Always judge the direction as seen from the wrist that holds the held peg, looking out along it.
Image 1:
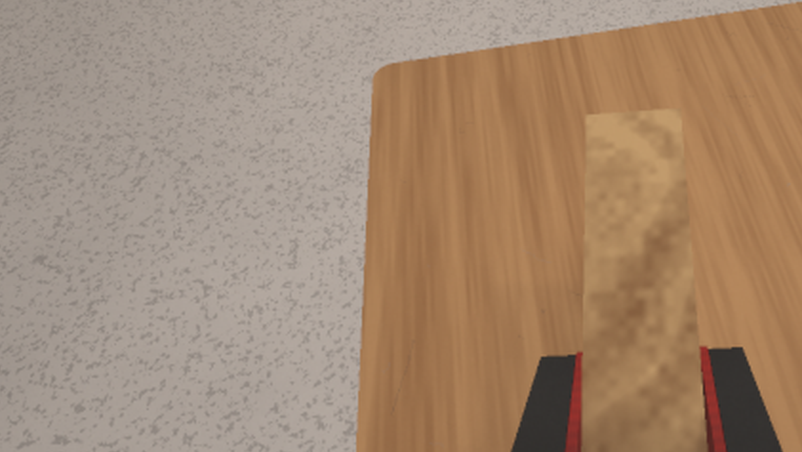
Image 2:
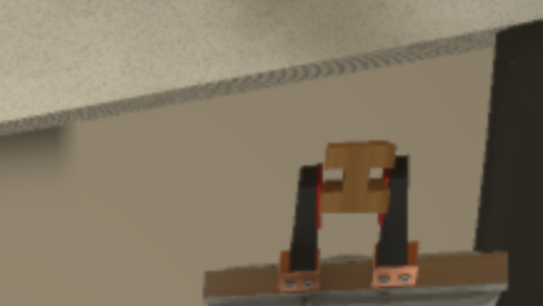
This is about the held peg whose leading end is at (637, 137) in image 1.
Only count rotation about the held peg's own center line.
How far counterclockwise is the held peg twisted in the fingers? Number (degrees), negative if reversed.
4
